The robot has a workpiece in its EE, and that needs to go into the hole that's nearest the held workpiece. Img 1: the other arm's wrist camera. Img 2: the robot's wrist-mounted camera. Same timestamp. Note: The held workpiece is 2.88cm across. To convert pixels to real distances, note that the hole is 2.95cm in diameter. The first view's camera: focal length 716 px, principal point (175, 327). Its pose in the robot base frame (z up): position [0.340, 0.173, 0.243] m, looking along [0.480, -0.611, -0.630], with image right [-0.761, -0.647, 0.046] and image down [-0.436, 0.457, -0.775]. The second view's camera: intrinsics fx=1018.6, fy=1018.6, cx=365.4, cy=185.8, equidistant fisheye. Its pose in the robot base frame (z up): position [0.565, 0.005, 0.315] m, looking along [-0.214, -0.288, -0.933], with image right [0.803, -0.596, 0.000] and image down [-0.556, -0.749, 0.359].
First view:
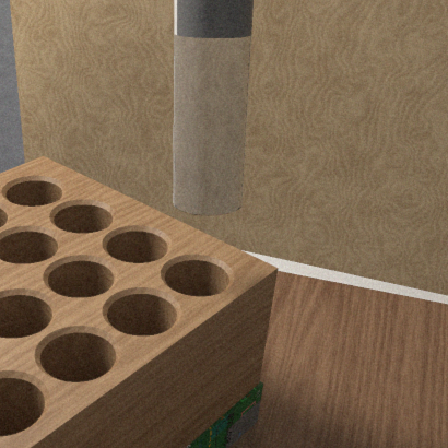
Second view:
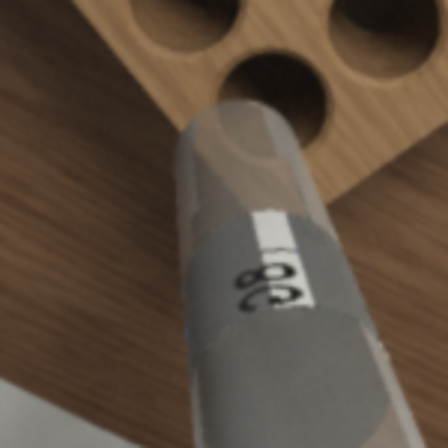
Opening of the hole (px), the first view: (197, 274)
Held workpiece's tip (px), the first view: (207, 205)
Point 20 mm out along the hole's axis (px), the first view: (200, 236)
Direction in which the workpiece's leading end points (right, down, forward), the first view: [-0.01, 0.88, 0.47]
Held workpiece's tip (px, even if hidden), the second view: (236, 158)
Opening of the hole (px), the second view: (271, 108)
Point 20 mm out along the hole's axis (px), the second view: (264, 131)
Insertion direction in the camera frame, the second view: [0.00, -0.36, 0.93]
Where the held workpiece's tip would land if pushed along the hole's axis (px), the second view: (253, 110)
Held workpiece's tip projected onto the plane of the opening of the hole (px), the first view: (201, 280)

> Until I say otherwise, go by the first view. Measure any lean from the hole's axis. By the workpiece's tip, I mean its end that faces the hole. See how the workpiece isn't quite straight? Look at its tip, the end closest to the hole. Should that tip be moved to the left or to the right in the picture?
Left

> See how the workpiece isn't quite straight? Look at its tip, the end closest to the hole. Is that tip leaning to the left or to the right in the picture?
Right

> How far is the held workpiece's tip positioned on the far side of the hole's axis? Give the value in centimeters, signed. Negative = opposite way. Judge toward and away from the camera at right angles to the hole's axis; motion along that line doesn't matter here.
-0.43

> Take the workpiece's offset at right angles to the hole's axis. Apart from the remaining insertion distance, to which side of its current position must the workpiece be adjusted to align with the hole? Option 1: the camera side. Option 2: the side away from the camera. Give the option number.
2

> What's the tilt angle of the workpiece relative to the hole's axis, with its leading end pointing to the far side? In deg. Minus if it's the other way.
-10.8

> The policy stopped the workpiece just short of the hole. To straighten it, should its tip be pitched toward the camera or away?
Its tip should be pitched away from the camera.

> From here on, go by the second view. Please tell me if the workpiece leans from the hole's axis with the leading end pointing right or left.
Left

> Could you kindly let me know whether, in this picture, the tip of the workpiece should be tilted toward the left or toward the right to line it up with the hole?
The tip should be tilted toward the right.
